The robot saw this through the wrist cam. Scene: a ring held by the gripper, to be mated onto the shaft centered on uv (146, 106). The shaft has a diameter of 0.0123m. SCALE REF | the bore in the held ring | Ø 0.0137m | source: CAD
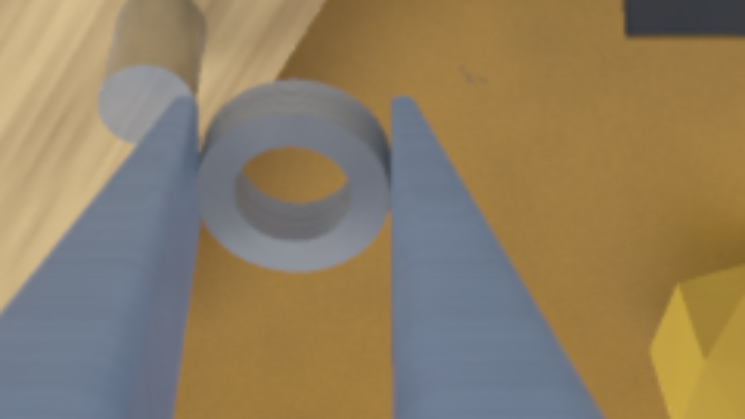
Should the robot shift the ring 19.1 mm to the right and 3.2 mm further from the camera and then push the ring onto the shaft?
No. That move goes the wrong way. Shift the ring 19.1 mm to the left and 3.2 mm further from the camera. Then push it straight on.
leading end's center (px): (296, 156)
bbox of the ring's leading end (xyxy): [202, 78, 390, 231]
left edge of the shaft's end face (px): (97, 100)
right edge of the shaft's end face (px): (194, 111)
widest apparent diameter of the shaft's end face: 98 px
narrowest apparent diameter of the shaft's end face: 80 px
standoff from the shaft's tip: 10.5 mm
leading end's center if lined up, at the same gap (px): (135, 160)
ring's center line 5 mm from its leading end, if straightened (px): (294, 184)
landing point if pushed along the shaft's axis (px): (300, 103)
